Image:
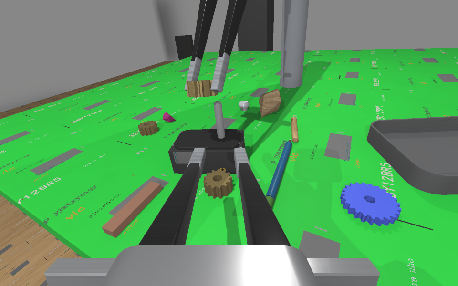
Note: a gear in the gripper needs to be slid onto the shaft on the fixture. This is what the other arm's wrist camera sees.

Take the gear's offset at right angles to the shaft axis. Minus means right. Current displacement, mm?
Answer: 15.8 mm
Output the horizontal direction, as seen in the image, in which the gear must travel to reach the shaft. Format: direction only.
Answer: right
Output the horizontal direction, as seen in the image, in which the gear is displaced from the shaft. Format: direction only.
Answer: left
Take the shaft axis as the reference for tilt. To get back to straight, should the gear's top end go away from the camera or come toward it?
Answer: Toward
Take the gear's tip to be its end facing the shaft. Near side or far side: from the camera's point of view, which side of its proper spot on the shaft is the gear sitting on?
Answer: Near side
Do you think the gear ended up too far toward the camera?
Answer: Yes
